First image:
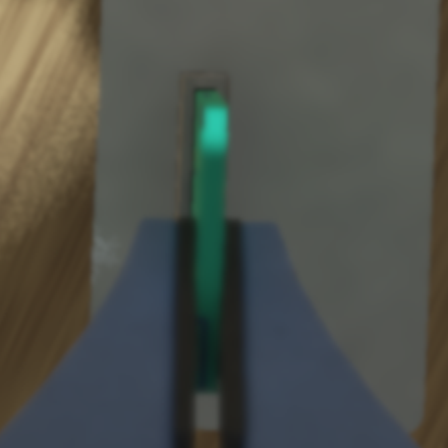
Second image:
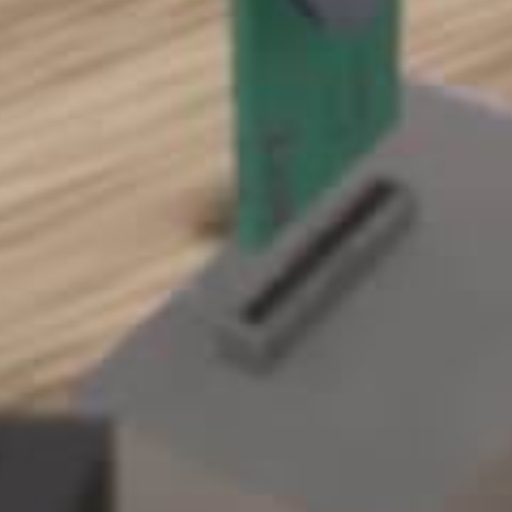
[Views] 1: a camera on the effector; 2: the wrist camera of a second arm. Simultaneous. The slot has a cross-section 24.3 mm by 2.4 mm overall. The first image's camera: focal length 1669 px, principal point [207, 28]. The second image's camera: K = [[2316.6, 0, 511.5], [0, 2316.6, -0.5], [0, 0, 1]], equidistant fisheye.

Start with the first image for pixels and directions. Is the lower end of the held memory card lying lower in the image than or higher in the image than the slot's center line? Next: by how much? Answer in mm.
0.0 mm

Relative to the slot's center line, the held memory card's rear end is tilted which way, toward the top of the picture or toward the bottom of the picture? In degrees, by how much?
0°

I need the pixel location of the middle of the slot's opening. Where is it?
[201, 200]

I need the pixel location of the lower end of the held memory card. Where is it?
[202, 208]

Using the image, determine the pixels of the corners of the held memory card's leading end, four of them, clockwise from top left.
[197, 91], [217, 91], [208, 325], [188, 324]

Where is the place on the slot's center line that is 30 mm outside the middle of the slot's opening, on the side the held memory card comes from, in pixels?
[207, 236]

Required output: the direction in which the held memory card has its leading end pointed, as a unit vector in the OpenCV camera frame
[-0.02, 0.00, 1.00]

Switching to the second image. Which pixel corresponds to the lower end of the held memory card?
[321, 185]

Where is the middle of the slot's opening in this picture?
[321, 249]

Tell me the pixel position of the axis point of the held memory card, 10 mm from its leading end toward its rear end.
[320, 99]

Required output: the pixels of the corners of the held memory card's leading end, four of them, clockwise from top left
[236, 251], [381, 117], [400, 124], [255, 259]

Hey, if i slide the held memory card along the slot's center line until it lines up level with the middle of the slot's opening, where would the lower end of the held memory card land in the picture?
[321, 249]

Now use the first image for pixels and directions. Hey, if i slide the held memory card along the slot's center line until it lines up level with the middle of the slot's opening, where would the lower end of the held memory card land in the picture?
[201, 199]
